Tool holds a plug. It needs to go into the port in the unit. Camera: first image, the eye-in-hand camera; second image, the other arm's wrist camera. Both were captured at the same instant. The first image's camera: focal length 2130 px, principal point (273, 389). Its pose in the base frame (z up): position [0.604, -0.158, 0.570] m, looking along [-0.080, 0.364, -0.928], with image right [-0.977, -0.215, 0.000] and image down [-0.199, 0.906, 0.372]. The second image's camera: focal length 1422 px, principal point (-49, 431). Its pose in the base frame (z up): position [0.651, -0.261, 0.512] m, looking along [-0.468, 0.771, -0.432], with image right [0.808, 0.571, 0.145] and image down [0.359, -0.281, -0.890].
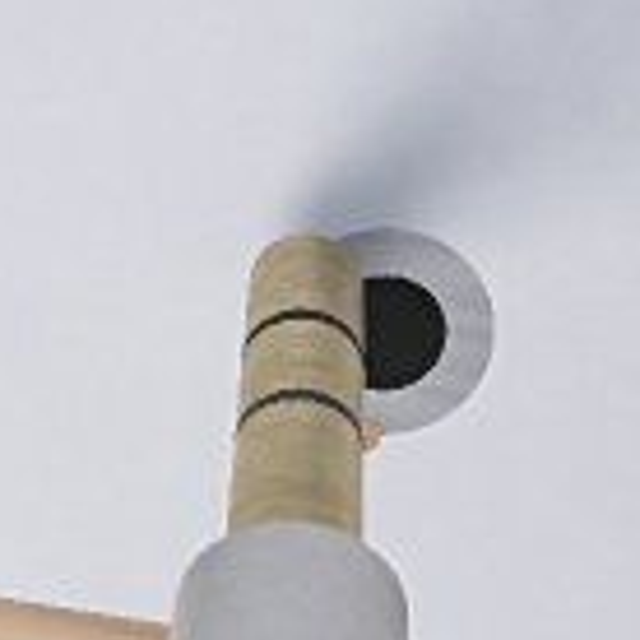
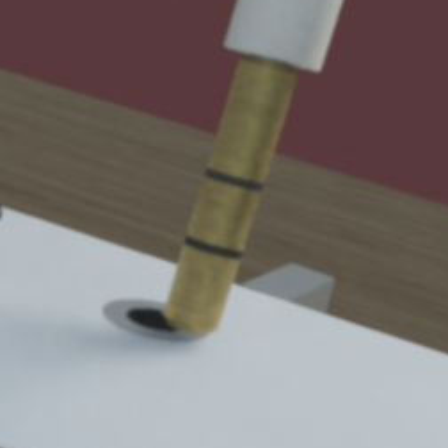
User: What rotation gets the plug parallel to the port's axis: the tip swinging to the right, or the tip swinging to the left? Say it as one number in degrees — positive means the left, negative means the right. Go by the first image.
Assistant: 3

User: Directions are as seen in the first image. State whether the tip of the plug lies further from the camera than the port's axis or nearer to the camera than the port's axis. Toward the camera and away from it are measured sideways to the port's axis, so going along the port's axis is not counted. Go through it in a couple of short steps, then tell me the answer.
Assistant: The first image: tip at (306, 275), port at (384, 333)
The second image: tip at (187, 329), port at (156, 319)
Let g be the gap along the axis, d the offset away from the first image's camera, and s the offset to the right in the first image
s ≈ -4.1 mm
In the first image it looks -3.8 mm out along the axis: 0.35 g + 0.94 d + 0.04 s = -3.8
In the second image it looks -0.3 mm out along the axis: 0.94 g + 0.34 d + 0.03 s = -0.3
Solving: g = 1.4 mm, d = -4.4 mm
=> Nearer

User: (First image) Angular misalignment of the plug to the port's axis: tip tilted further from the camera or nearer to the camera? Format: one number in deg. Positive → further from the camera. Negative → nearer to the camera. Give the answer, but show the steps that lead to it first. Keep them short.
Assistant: Tip at (306, 275)
30 mm back along its center line: (290, 615)
If it were straight, that would be at (316, 501)
The difference has a component of 117.5 px further from the camera
At about 20.71 px/mm, that's 117.5 / 20.71 = 5.7 mm
Its back end leans asin(5.7 / 30) = 11° that way, so its tip points nearer to the camera
=> -11
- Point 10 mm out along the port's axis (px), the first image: (393, 399)
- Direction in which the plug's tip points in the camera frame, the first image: [0.04, -0.54, 0.84]
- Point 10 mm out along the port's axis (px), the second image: (174, 237)
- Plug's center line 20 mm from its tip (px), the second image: (242, 152)
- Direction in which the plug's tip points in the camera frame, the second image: [-0.25, 0.93, 0.27]
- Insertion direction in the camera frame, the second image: [-0.15, 0.89, 0.43]
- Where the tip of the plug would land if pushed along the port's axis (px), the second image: (185, 340)
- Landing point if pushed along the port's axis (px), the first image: (306, 267)
